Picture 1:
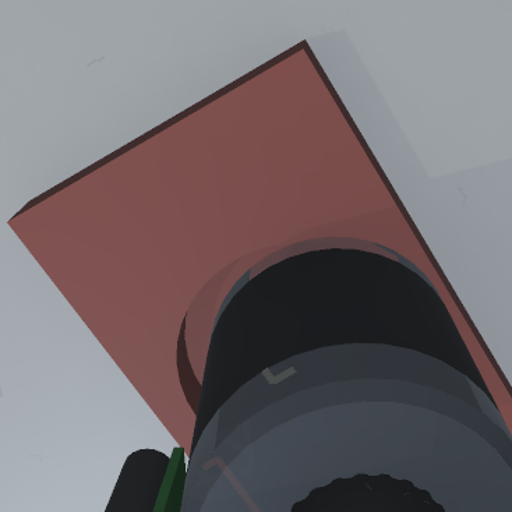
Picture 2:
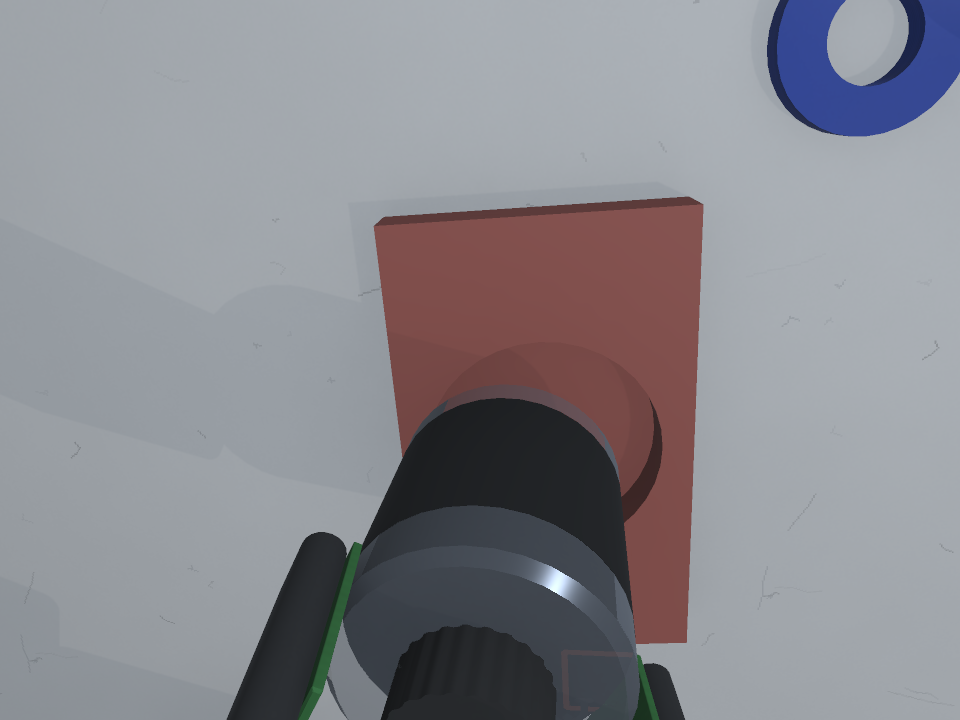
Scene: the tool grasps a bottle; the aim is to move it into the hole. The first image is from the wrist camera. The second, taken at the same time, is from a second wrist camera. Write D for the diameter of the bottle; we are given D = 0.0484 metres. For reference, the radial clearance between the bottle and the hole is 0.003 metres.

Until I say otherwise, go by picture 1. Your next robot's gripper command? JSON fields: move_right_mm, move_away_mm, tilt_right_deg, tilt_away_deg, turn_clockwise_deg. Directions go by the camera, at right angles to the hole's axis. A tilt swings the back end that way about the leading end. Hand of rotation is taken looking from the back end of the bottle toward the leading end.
{"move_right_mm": -5.1, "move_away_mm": 6.8, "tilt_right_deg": -4, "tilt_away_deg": 4, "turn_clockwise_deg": 0}
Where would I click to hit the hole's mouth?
[306, 361]
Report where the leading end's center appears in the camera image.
[331, 347]
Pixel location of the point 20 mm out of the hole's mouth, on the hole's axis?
[303, 417]
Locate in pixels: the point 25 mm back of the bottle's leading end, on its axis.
[342, 413]
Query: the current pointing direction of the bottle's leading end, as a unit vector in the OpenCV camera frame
[-0.10, -0.25, 0.96]
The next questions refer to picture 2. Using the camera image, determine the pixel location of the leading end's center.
[510, 478]
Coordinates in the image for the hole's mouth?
[544, 452]
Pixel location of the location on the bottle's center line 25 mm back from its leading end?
[499, 546]
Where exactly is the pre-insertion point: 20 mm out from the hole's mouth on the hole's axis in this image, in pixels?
[548, 498]
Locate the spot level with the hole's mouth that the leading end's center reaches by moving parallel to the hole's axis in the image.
[510, 465]
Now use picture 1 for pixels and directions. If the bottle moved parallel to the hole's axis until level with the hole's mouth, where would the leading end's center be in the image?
[331, 333]
